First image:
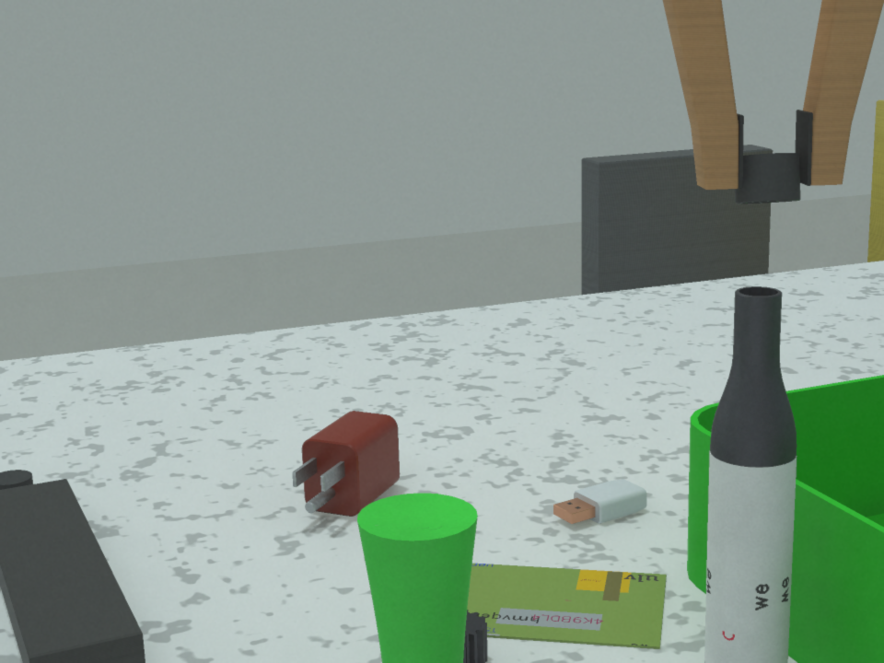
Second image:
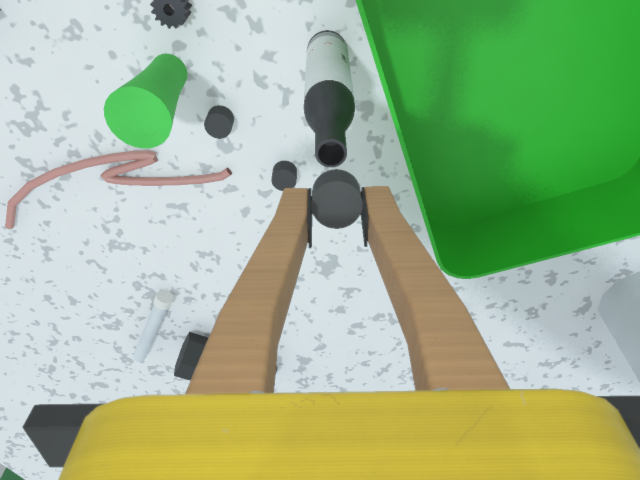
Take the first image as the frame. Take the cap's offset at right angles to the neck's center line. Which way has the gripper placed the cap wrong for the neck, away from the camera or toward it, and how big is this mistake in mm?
Toward the camera, 1.0 mm.
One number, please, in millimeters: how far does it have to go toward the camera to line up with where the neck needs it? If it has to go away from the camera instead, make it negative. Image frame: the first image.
-1.0 mm
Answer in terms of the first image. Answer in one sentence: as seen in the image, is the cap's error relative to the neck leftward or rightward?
Its error is rightward.
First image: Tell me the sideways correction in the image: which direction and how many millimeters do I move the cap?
Left, 1.7 mm
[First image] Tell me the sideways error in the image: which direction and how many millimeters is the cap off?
Right, 1.7 mm
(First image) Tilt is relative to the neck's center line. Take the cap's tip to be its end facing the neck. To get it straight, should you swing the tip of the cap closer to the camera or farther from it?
farther
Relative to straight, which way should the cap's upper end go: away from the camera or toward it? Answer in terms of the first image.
Its upper end should go toward the camera.
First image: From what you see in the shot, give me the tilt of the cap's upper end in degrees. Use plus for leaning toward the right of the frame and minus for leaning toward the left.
-4°
